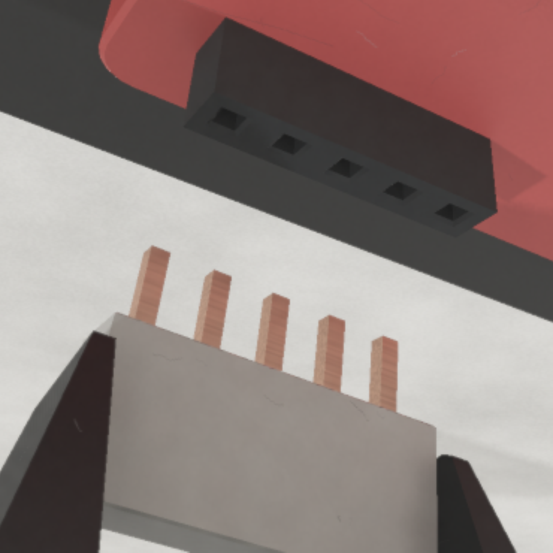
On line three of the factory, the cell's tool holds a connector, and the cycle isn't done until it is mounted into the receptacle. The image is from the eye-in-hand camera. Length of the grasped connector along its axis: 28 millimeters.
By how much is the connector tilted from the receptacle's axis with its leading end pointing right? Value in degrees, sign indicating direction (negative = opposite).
2.2

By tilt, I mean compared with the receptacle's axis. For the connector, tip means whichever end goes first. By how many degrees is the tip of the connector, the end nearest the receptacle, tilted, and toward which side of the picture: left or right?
2.2° to the right

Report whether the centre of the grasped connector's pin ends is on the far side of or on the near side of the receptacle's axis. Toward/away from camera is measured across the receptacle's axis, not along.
far side

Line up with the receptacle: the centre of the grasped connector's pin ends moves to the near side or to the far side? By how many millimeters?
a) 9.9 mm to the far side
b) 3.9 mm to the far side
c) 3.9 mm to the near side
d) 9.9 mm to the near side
d

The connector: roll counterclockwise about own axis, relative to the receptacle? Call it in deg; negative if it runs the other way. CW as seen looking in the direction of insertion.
0.0

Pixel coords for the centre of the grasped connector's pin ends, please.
(276, 299)

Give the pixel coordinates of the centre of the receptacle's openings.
(346, 171)

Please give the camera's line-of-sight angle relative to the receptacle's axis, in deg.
55.5 degrees

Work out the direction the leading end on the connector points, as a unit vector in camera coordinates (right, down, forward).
[0.13, -0.77, 0.63]

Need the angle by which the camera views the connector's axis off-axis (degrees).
63.3 degrees

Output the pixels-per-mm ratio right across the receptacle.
8.4

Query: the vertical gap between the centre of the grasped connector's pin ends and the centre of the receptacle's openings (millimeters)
12.3 mm

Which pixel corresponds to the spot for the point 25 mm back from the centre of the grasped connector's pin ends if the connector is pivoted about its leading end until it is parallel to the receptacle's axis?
(258, 523)

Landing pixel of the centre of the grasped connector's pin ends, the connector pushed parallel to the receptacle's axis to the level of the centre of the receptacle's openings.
(283, 211)

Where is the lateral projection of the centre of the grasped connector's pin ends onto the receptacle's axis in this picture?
(343, 263)
